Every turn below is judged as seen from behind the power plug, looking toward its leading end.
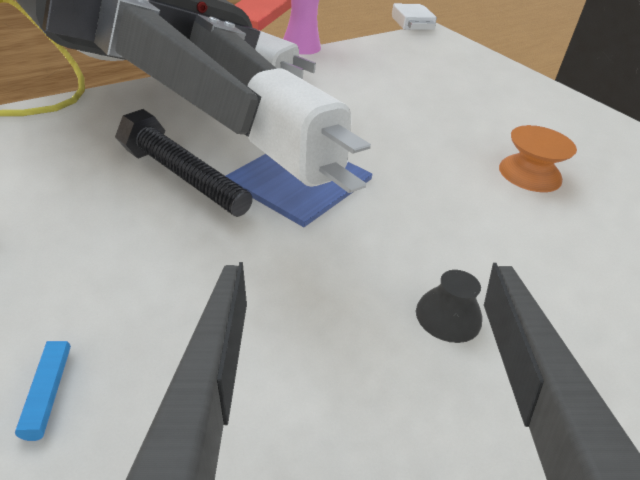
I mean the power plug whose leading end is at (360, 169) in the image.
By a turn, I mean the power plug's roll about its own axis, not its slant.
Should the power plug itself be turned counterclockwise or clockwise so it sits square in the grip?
counterclockwise
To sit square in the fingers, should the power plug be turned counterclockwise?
yes
